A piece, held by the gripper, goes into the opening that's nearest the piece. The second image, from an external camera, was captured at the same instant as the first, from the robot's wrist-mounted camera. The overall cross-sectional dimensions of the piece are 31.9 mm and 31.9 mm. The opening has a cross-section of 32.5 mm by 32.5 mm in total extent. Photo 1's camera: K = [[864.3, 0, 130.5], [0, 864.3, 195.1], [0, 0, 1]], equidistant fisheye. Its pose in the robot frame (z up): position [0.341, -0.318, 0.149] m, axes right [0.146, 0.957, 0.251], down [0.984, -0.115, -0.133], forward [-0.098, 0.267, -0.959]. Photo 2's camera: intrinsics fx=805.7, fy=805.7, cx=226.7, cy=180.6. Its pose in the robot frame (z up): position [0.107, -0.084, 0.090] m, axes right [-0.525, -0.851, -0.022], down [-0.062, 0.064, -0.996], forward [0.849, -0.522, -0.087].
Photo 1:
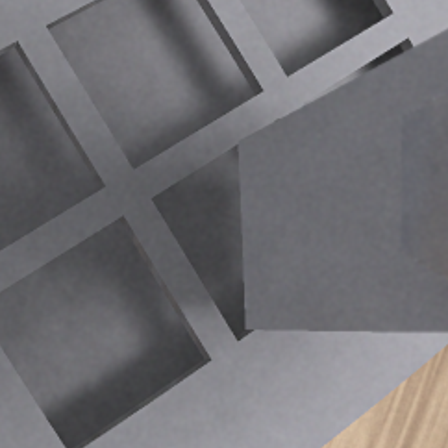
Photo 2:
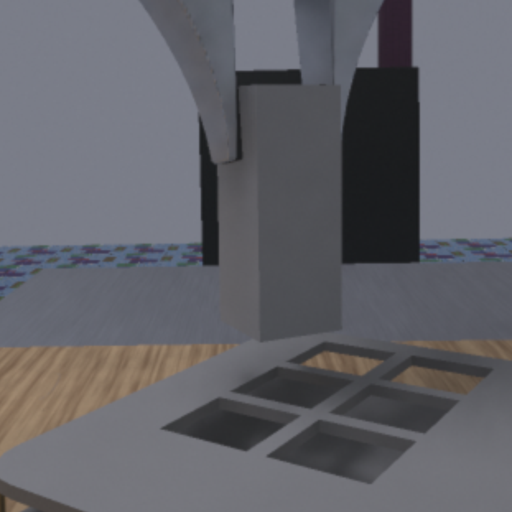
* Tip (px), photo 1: (326, 233)
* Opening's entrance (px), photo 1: (260, 227)
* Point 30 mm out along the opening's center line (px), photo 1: (330, 209)
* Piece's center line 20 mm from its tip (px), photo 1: (384, 221)
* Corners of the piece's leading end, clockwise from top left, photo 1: (237, 141), (396, 146), (406, 319), (245, 329)
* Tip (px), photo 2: (279, 325)
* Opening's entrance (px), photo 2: (292, 386)
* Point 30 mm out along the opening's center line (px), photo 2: (291, 303)
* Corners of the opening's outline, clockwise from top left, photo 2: (229, 391), (277, 366), (354, 380), (311, 409)
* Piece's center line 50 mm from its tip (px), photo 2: (277, 185)
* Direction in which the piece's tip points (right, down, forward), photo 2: [0.02, 1.00, 0.09]
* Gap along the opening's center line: 21.8 mm
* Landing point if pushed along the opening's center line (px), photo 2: (280, 384)
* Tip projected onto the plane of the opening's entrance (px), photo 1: (275, 243)
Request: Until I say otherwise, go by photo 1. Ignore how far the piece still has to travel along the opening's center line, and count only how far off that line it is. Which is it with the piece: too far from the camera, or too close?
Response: Too far from the camera, 2.5 mm.
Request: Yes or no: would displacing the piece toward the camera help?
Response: Yes
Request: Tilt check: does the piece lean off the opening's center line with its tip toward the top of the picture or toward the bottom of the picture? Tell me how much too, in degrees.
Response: 0°
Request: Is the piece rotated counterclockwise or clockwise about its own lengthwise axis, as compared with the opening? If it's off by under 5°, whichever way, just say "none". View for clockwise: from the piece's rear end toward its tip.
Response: Clockwise
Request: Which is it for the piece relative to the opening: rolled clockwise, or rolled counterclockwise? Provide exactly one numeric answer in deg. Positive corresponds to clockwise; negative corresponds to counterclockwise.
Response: 31
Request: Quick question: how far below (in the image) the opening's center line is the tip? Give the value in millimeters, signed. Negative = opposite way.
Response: 3.9
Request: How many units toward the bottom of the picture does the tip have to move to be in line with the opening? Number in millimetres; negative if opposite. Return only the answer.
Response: -3.9
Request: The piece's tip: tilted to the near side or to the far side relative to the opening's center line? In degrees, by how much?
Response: 0°
